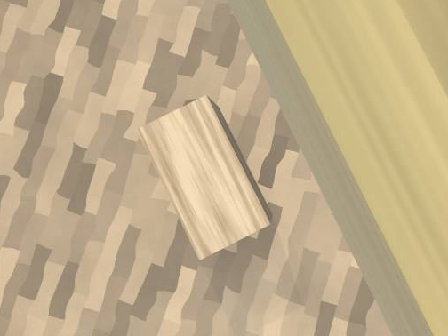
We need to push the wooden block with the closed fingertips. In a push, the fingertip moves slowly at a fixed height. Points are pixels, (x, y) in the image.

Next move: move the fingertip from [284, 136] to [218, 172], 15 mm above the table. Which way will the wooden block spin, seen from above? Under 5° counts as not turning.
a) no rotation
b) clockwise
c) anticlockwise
a

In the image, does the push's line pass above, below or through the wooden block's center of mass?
Through it
